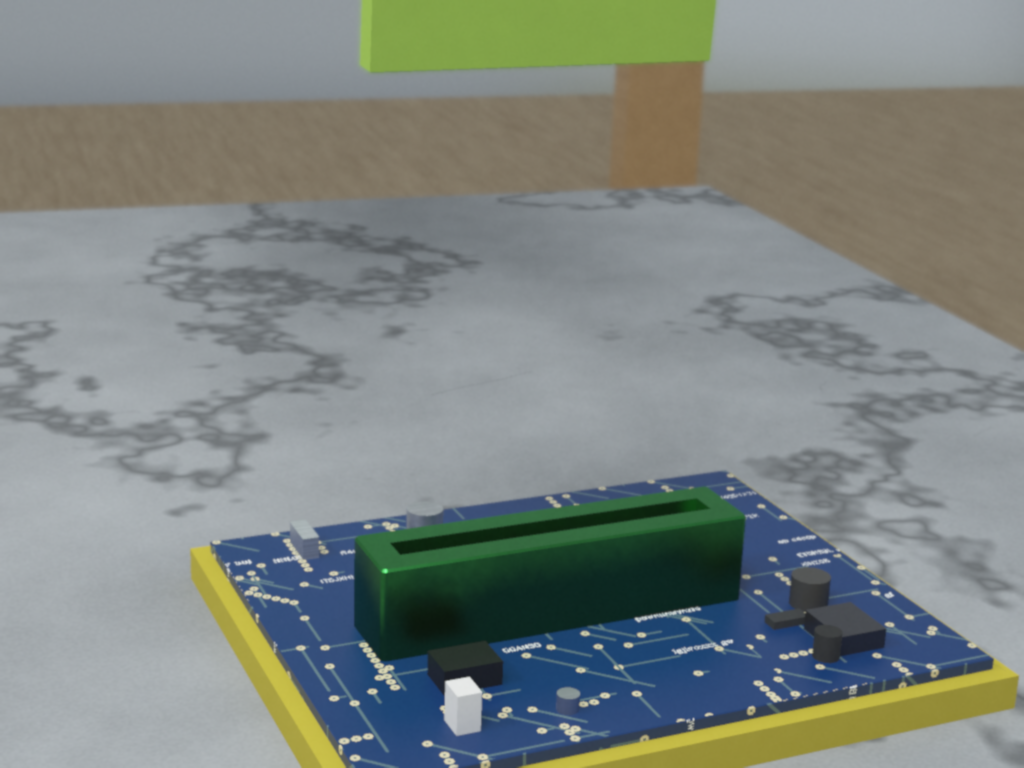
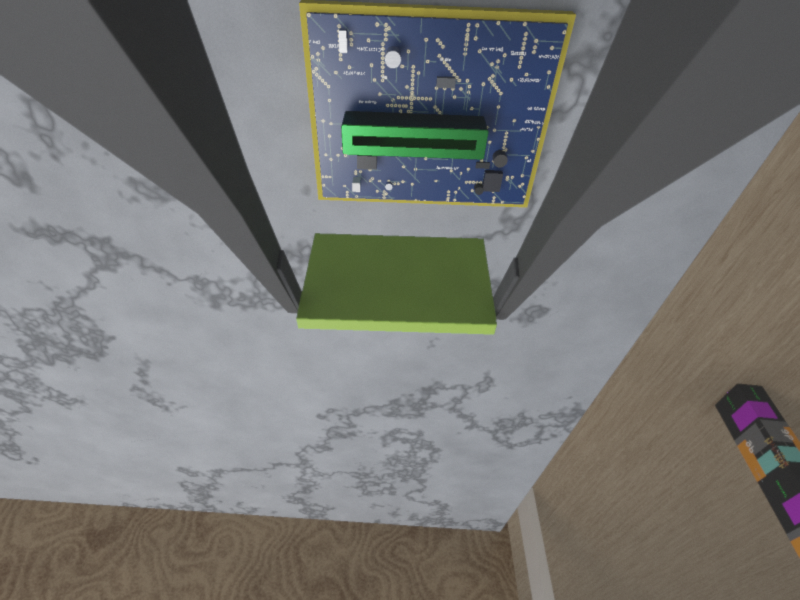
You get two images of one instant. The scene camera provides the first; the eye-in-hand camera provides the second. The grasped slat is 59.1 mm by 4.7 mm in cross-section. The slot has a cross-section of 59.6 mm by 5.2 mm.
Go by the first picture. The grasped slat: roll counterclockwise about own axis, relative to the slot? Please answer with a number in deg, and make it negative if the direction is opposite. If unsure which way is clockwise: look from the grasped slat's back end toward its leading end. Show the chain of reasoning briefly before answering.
Across its leading end, its midline runs from (364, 69) to (702, 58)
Matched to the slot, that would run from (364, 69) to (703, 58)
So it's rolled about 0°
Final answer: 0
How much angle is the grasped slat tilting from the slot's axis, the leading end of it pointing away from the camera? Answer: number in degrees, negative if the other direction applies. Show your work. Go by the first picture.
If it were straight, the grasped slat would be seen about 82° from end-on
It's seen about 77° from end-on
Its back end leans 82 - 77 = 5° towards the camera, so its leading end points away from the camera
Final answer: 5
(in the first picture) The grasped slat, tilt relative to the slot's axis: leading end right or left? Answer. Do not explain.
left
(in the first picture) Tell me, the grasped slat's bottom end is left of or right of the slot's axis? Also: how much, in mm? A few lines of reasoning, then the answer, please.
Leading end at (541, 63), slot at (555, 525)
Gap along the axis ≈ 80.3 mm
Pushed straight in, it lands at (522, 527)
Its miss has a component of 32.8 px left
Scale that way ≈ 5.74 px/mm
Offset = 32.8 / 5.74 = 5.7 mm
Final answer: 5.7 mm left
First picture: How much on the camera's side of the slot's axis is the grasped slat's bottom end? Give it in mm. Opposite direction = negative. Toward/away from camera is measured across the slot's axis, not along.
1.8
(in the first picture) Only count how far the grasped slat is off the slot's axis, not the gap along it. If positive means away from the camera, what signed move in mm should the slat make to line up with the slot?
+1.8 mm
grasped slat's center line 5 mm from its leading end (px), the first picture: (543, 32)
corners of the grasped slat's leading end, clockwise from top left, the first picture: (359, 66), (695, 55), (709, 61), (369, 73)
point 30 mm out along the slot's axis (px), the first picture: (563, 362)
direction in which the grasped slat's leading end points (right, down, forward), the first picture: [-0.07, 0.92, 0.39]
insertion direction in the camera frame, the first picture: [-0.04, 0.94, 0.33]
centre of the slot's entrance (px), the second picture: (414, 142)
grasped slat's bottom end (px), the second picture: (399, 240)
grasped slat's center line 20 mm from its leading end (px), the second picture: (398, 280)
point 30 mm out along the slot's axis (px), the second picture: (414, 173)
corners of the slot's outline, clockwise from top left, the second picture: (351, 135), (477, 140), (475, 150), (352, 145)
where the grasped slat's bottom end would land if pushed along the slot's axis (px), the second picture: (401, 140)
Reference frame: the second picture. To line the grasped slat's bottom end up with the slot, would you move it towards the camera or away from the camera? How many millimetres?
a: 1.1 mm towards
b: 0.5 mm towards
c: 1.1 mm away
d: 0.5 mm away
c
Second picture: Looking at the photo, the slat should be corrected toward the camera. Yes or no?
No
